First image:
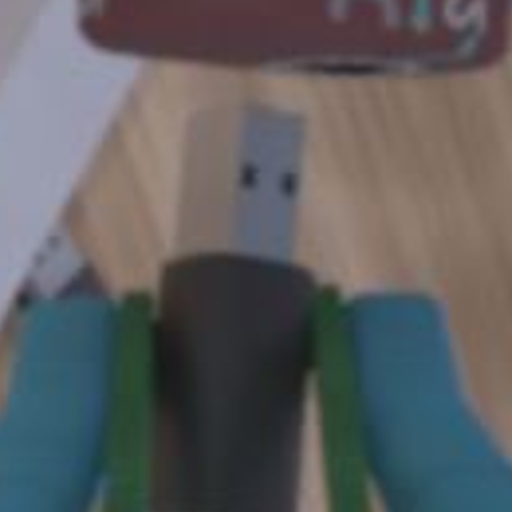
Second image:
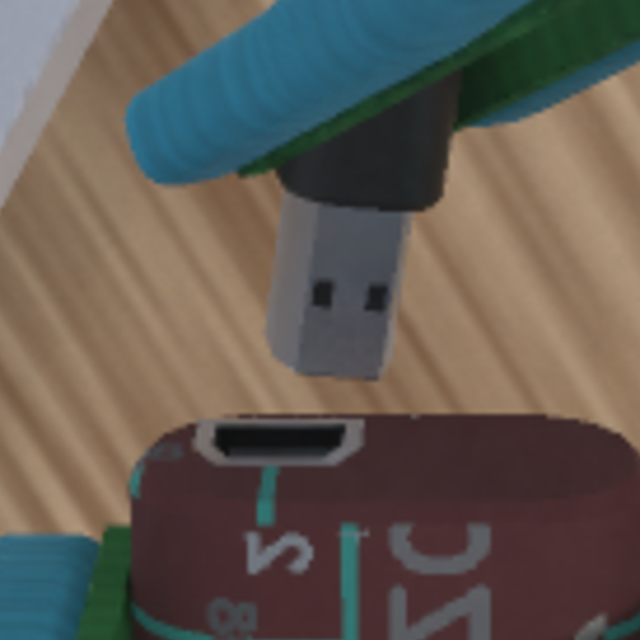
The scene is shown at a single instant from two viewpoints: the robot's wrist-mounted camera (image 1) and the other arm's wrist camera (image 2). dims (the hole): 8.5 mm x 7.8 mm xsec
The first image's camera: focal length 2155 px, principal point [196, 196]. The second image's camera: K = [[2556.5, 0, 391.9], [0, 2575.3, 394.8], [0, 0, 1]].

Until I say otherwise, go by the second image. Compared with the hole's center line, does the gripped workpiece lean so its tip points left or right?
Left
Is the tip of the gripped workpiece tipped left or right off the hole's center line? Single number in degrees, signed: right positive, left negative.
-8
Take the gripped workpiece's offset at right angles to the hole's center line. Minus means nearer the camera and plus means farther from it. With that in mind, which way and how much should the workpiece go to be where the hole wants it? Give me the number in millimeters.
-7.5 mm
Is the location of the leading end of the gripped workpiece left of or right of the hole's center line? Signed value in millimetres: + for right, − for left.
3.4
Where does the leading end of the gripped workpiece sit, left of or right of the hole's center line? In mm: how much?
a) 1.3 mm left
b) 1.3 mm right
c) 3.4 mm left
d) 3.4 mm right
d
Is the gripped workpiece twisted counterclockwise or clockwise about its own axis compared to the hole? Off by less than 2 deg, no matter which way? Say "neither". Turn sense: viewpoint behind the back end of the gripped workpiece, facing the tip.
Counterclockwise
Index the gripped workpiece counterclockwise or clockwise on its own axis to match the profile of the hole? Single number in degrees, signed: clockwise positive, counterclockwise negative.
10
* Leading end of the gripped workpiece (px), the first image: [252, 116]
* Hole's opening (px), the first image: [347, 68]
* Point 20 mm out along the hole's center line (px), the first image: [342, 330]
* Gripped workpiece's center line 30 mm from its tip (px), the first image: [217, 501]
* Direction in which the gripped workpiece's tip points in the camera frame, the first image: [0.09, -0.98, 0.20]
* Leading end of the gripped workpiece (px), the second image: [329, 360]
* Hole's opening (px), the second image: [278, 441]
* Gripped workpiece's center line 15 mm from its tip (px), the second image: [360, 141]
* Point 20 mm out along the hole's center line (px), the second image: [274, 130]
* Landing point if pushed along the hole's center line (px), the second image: [329, 409]
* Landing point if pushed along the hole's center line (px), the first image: [253, 72]
